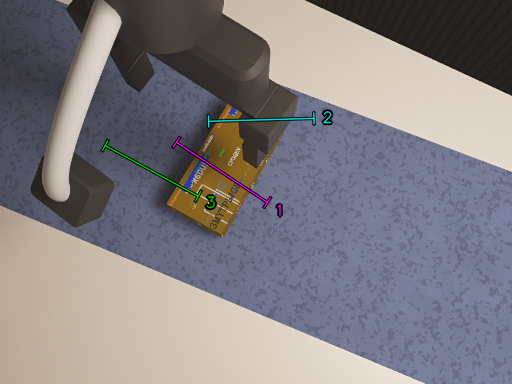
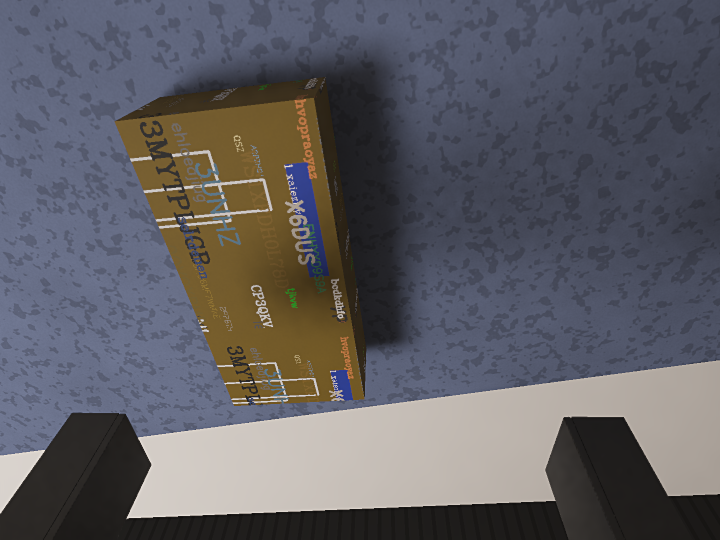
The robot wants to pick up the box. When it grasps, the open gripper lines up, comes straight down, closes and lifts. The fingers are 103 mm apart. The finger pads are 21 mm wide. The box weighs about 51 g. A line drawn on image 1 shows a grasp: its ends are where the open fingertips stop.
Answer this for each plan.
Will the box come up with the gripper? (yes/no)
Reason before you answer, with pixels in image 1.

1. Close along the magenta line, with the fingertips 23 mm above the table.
Open fingertips: [176, 142] and [267, 202]
Way in: clear.
The fingers overlap it by 7 mm from their tips.
Width at the pads: 57 mm
Once gripped, the pads press on it about 5° from head-on.
Weight: about 51 g
Center of mass: [228, 166], 9 mm horizontally from the middle of where it's gripped
The pads can hold that.
Answer: yes
